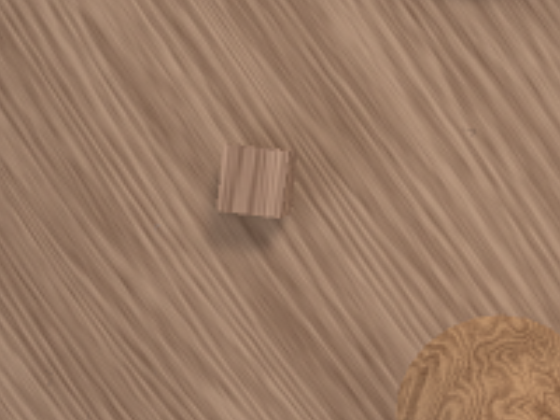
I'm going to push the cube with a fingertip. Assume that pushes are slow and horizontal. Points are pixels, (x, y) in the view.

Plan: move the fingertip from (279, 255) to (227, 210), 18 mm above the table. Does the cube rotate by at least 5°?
Yes
